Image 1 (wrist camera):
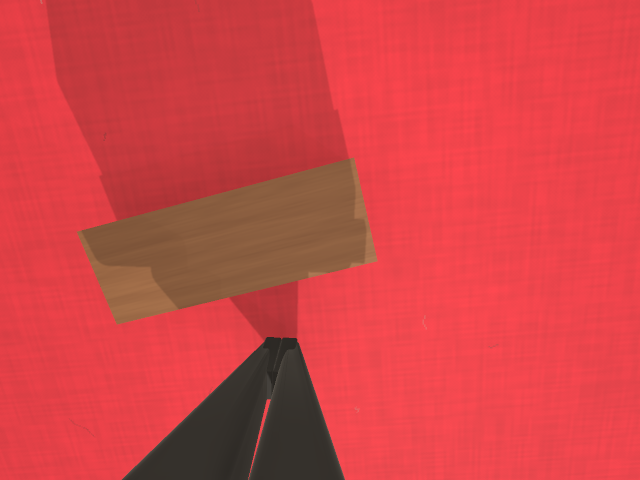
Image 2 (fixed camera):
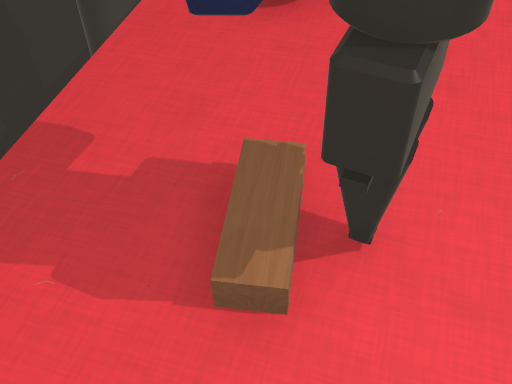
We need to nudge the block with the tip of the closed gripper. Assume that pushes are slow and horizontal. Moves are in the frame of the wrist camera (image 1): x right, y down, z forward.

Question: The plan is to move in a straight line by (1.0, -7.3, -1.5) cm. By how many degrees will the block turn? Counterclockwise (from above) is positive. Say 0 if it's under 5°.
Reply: 34

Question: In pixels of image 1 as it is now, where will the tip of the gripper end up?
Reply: (297, 208)

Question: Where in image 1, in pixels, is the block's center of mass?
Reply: (237, 240)

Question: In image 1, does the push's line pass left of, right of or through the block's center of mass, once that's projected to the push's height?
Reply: Right of it

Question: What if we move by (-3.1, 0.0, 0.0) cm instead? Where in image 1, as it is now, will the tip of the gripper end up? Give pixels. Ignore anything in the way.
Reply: (222, 349)
